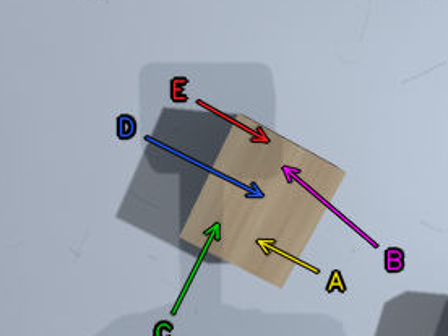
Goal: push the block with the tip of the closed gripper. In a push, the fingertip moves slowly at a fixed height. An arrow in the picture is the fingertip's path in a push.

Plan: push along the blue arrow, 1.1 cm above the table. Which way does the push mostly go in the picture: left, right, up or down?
right

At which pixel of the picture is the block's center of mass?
(261, 198)

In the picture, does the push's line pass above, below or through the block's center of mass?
Through it

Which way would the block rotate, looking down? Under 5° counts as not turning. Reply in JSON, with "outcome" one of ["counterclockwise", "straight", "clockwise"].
{"outcome": "straight"}
